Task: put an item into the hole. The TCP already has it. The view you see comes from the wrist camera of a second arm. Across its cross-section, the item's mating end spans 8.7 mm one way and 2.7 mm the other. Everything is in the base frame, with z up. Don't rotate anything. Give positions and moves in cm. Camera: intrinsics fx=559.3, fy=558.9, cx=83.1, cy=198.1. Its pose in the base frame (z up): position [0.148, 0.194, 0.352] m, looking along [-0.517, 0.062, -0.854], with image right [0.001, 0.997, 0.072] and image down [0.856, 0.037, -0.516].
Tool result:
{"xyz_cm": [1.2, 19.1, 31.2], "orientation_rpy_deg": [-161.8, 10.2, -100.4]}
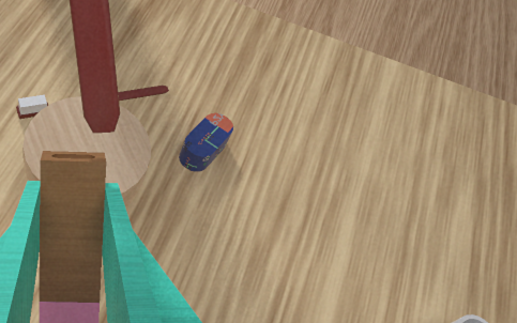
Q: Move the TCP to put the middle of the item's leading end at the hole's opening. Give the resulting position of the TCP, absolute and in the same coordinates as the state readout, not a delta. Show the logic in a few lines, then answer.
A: Now at [1.2, 19.1, 31.2]
Move by [0.4, -0.7, -0.5]
x: 1.2 + 0.4 = 1.6
y: 19.1 - 0.7 = 18.4
z: 31.2 - 0.5 = 30.7
=> [1.6, 18.4, 30.7]

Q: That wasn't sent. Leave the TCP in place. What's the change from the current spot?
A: [0.0, 0.0, 0.0]
